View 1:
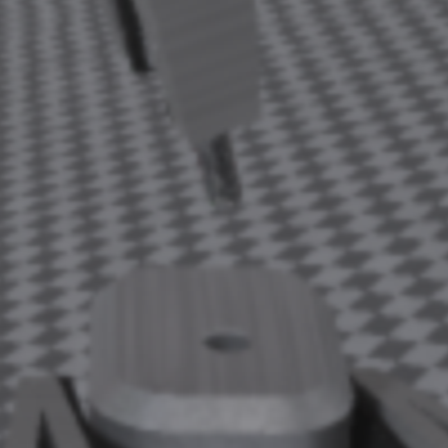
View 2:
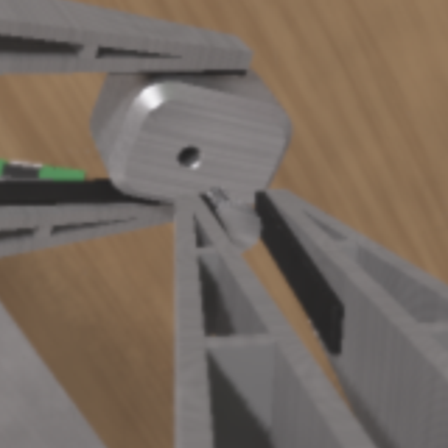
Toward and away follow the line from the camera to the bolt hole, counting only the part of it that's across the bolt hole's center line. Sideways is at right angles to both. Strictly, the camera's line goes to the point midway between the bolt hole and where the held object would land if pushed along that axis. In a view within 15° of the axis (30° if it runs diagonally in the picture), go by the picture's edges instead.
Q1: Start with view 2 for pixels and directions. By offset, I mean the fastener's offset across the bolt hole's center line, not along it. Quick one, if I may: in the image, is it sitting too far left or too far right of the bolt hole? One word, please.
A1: right
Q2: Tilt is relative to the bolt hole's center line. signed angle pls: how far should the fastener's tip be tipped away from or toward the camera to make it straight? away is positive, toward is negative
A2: -18°
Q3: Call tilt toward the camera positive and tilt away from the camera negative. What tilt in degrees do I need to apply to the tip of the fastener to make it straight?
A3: +18°
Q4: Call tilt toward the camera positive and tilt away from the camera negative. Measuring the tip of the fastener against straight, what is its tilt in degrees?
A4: -18°
